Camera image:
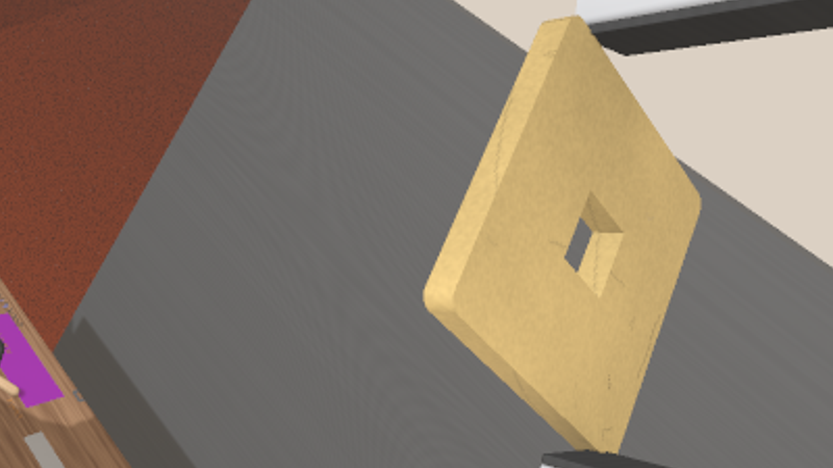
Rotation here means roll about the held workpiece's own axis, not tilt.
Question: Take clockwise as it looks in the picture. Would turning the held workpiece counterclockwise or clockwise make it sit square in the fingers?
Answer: counterclockwise
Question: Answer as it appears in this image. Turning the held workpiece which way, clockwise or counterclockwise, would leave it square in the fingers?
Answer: counterclockwise
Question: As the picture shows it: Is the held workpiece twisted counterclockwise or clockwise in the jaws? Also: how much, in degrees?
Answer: clockwise, 27.7°
